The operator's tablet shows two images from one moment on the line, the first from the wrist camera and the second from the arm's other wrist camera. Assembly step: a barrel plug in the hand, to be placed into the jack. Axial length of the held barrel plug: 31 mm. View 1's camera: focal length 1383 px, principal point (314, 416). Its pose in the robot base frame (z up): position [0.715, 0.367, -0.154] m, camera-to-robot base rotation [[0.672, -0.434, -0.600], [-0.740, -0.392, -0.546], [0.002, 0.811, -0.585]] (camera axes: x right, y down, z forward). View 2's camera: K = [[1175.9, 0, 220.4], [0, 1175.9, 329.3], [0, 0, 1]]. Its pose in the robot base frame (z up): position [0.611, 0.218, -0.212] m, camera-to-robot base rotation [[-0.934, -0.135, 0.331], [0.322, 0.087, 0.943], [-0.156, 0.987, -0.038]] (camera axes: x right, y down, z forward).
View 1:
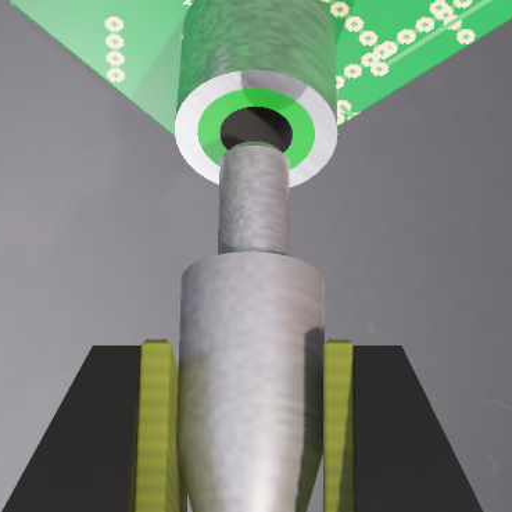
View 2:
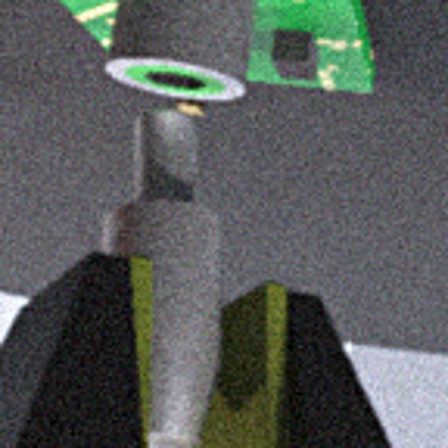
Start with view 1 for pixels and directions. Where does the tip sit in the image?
(254, 153)
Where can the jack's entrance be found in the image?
(256, 134)
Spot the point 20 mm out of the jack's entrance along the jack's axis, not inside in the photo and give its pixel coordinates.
(250, 324)
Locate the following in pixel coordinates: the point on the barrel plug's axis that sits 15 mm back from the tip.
(252, 330)
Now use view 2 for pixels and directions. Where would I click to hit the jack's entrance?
(175, 80)
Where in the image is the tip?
(164, 116)
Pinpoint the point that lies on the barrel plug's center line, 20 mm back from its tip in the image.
(161, 317)
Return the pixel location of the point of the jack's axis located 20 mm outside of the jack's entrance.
(141, 290)
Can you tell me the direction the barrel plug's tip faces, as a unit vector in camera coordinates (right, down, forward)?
[0.00, -0.95, 0.31]
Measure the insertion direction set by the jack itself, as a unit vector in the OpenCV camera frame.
[0.16, -0.99, 0.04]
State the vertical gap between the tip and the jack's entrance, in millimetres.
3
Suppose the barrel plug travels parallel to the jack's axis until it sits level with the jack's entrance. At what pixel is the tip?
(170, 81)
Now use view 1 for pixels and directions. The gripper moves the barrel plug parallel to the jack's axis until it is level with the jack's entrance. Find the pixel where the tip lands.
(255, 124)
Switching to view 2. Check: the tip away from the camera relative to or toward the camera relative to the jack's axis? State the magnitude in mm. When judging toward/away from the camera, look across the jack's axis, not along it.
1 mm away
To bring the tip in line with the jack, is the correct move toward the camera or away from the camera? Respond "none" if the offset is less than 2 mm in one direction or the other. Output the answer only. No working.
none
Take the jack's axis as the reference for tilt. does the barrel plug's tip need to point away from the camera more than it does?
no
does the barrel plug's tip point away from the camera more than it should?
yes
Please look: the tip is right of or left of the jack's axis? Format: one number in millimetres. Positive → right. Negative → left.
0
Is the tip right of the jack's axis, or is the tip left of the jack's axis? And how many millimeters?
0 mm
